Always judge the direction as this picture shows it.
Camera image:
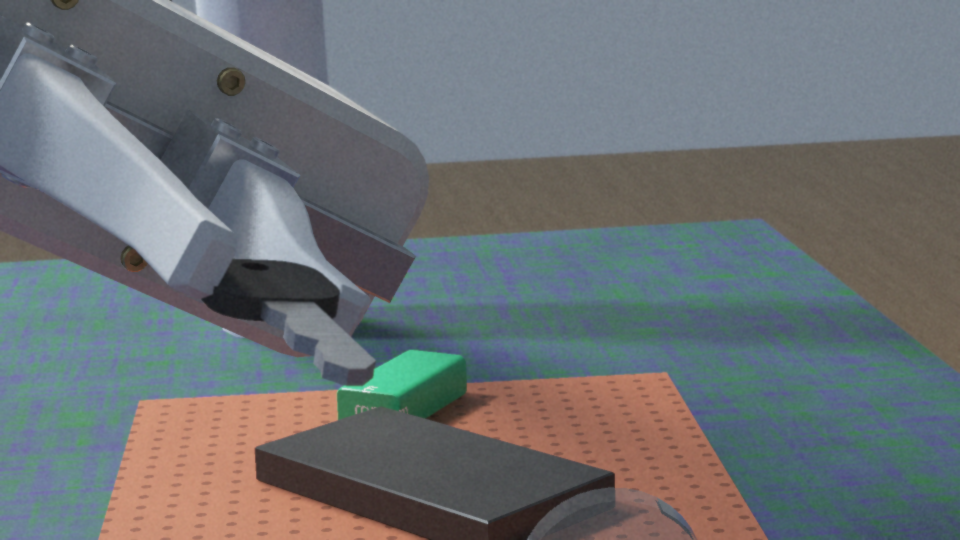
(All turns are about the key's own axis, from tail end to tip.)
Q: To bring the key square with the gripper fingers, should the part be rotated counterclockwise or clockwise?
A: clockwise
